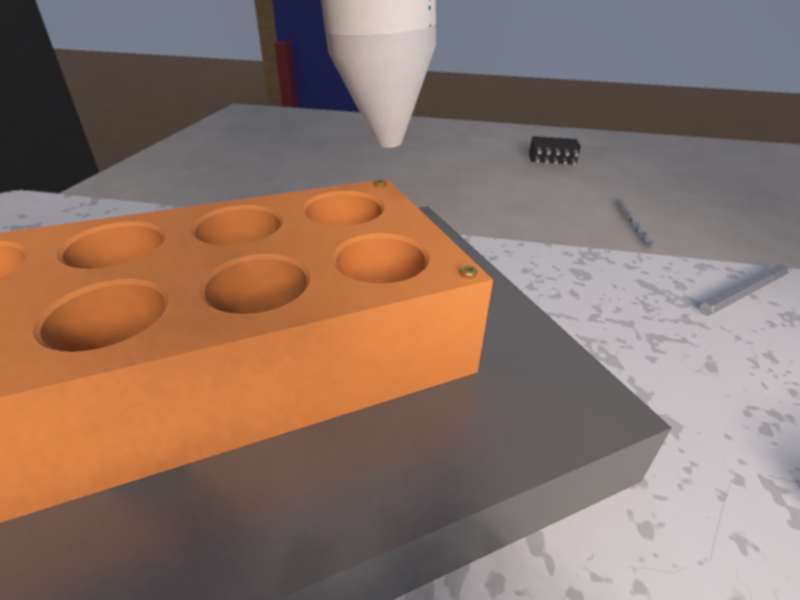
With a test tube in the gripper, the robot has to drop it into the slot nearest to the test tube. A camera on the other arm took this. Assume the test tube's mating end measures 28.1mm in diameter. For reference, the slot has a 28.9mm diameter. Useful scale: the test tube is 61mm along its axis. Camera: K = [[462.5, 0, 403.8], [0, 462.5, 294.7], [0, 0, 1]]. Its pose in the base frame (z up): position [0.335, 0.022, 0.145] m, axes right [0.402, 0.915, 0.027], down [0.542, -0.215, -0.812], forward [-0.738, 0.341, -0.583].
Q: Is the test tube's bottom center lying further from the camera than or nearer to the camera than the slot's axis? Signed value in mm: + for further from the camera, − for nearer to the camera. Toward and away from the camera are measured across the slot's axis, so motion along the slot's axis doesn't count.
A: 8.4
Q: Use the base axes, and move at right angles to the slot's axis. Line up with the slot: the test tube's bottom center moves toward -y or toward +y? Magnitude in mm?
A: -y, 5.5 mm
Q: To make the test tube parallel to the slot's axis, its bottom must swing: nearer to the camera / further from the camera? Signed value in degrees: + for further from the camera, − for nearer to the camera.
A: -1
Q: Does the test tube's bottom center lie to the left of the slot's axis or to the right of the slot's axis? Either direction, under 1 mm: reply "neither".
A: right
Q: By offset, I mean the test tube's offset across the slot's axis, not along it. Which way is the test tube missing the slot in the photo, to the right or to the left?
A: It's missing it to the right.
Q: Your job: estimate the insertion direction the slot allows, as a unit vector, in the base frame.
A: [0.00, 0.00, -1.00]
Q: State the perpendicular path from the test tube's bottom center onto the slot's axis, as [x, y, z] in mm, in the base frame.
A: [6.8, -5.5, 0.0]
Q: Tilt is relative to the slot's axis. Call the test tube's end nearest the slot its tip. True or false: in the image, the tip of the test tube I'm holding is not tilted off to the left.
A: True
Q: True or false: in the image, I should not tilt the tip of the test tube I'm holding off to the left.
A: False
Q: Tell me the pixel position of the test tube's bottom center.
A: (389, 143)
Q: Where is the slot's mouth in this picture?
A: (381, 256)
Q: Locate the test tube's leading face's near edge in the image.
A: (389, 147)
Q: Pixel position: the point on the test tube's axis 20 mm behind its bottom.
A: (383, 69)
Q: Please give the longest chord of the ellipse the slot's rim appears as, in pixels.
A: 90 px
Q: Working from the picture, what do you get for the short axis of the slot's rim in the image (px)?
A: 46 px
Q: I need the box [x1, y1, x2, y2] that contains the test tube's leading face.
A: [377, 139, 401, 147]
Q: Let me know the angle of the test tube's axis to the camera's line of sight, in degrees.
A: 72°
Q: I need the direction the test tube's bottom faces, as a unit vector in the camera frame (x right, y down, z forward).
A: [0.06, 0.80, 0.60]
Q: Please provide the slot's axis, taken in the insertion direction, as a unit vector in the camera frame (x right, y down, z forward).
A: [-0.03, 0.81, 0.58]
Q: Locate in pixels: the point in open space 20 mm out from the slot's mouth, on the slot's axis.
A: (380, 198)
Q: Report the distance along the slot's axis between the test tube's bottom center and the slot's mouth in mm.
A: 33.5 mm
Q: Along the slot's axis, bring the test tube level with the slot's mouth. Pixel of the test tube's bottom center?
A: (388, 243)
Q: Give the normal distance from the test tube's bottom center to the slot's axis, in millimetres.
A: 8.7 mm
